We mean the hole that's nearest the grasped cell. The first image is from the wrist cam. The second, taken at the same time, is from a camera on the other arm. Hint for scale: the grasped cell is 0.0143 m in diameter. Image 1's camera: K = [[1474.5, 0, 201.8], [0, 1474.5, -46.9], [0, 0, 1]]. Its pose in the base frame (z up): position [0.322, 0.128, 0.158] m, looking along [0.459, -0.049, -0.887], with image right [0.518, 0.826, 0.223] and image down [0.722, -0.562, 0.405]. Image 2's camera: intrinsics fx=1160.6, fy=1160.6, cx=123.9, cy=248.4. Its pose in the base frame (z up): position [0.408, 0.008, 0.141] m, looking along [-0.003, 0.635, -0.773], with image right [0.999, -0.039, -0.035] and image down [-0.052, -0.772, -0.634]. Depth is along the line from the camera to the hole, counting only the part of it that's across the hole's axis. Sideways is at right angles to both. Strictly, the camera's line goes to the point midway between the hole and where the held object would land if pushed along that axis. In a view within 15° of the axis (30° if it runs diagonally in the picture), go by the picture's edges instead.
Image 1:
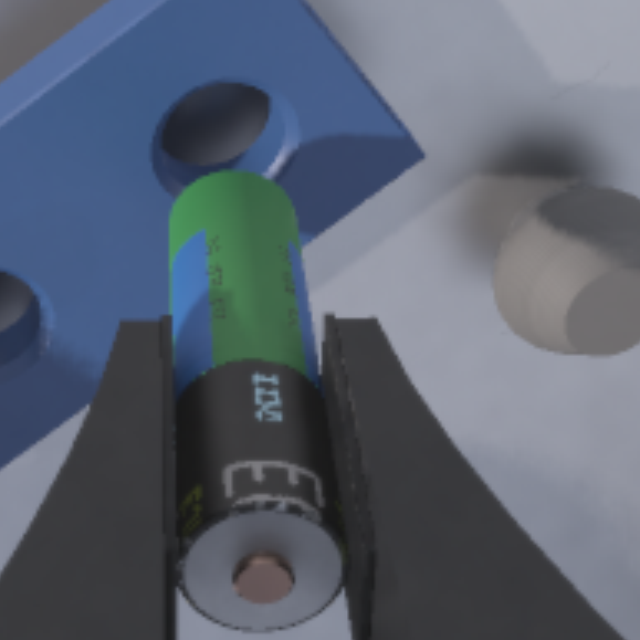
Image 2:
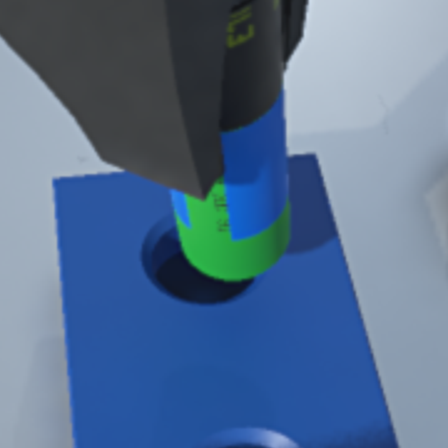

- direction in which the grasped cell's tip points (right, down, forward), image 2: [0.14, 0.50, 0.86]
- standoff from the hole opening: 0.0085 m
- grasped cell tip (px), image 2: (235, 233)
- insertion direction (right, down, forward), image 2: [0.04, 0.63, 0.77]
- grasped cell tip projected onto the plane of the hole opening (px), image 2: (232, 273)
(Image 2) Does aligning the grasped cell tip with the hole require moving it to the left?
yes
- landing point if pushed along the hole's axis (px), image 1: (215, 181)
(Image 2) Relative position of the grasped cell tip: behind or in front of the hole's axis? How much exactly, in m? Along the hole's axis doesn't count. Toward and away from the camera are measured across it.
in front, 0.0032 m
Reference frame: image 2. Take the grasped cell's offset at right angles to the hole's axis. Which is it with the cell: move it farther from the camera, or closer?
Move it farther from the camera, 3.2 mm.
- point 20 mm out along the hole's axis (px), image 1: (271, 244)
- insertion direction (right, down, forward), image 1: [-0.22, -0.40, 0.89]
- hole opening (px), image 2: (205, 253)
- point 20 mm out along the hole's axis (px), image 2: (208, 152)
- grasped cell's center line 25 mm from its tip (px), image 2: (221, 119)
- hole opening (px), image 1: (226, 145)
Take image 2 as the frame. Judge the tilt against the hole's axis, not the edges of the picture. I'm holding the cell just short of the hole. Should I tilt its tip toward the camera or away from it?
Toward the camera.
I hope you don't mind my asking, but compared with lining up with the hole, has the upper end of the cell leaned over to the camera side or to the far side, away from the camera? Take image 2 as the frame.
Camera side
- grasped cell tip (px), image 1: (232, 222)
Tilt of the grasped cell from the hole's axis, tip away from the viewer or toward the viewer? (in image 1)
away
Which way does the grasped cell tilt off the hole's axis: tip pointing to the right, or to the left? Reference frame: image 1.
right
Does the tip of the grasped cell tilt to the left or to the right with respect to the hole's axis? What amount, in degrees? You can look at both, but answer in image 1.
right, 10°
